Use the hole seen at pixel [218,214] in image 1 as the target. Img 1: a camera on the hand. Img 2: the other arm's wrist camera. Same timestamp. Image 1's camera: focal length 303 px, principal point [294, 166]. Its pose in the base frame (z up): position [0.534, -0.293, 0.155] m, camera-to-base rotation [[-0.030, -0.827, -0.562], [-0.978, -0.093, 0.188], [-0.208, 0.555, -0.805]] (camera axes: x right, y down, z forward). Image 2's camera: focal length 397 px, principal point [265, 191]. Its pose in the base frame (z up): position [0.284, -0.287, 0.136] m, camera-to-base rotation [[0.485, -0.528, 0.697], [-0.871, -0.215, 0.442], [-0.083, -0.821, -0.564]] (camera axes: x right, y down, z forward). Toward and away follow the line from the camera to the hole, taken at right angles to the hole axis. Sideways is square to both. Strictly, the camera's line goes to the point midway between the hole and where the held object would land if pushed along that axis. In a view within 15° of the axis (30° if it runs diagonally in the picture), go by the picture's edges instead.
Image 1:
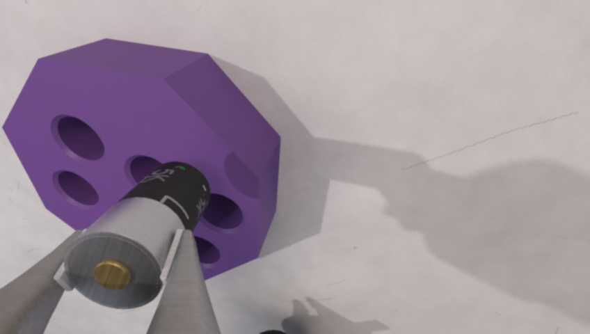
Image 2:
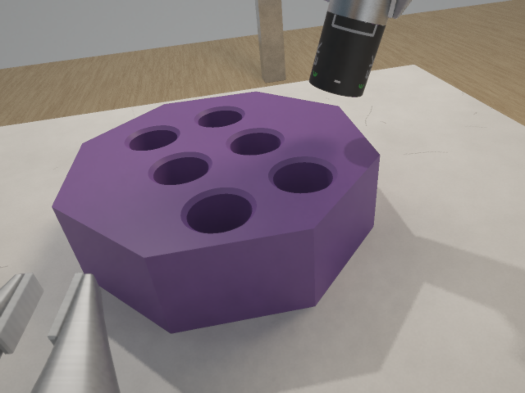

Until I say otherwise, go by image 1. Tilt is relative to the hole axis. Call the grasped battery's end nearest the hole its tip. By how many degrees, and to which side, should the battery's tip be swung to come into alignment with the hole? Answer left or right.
2.6 degrees, right
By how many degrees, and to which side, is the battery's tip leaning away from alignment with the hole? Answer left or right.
2.6 degrees, left
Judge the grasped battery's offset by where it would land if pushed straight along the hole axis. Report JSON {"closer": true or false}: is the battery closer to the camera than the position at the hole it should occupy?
{"closer": true}
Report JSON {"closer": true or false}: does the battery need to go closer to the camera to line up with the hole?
{"closer": false}
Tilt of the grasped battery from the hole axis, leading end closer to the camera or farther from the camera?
Farther
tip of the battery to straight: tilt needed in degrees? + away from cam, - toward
-17.2°
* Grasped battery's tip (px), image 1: [179, 190]
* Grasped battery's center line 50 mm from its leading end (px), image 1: [113, 273]
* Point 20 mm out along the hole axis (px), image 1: [202, 241]
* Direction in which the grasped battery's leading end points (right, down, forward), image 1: [0.00, -0.37, 0.93]
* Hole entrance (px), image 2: [302, 173]
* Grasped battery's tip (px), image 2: [335, 88]
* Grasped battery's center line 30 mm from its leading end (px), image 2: [355, 20]
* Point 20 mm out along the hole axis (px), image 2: [301, 132]
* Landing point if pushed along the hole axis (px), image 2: [334, 137]
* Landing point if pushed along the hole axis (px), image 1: [206, 157]
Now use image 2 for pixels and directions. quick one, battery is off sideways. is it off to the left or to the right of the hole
to the right
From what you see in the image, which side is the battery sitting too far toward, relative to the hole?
The right
